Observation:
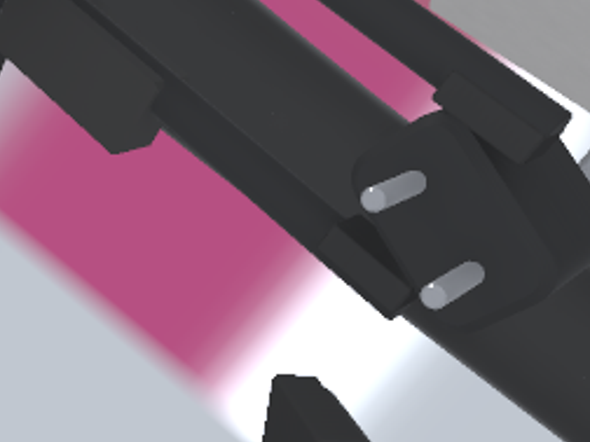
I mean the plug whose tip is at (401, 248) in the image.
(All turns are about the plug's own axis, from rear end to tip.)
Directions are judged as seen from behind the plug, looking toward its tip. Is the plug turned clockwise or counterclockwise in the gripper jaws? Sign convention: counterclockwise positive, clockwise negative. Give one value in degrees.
20.0
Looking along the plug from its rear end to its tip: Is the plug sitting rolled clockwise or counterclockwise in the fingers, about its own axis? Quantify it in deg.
20.0° counterclockwise
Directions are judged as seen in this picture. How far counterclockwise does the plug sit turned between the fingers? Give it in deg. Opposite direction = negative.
-20.0
